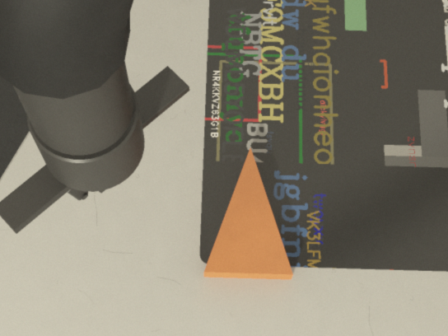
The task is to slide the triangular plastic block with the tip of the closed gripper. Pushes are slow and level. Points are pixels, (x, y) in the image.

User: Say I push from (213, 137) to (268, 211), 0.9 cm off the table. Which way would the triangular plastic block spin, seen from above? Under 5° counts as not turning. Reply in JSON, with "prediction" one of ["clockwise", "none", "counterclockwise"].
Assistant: {"prediction": "clockwise"}

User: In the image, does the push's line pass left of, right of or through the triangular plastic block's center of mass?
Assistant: Right of it

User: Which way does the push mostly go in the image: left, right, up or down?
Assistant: down
